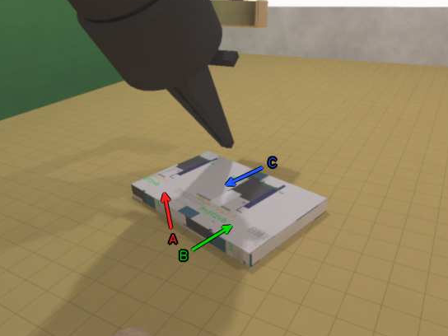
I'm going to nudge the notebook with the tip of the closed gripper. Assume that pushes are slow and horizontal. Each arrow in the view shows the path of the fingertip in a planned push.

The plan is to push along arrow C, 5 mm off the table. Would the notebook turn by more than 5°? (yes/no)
yes
